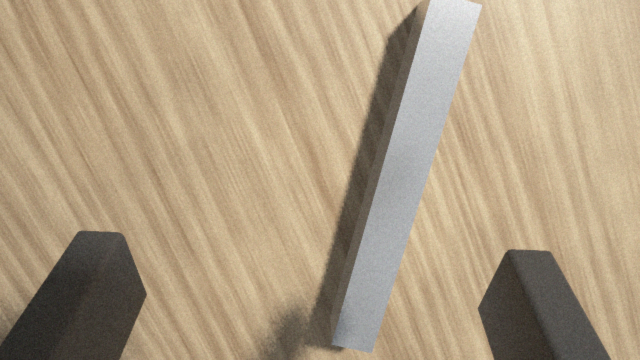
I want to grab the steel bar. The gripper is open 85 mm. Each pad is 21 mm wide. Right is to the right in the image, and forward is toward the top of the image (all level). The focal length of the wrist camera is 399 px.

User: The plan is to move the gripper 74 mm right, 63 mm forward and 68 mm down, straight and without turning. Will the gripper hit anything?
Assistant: No

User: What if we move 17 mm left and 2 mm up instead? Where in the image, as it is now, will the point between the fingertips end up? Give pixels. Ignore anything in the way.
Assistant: (243, 277)

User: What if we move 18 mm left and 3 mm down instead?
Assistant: (240, 266)
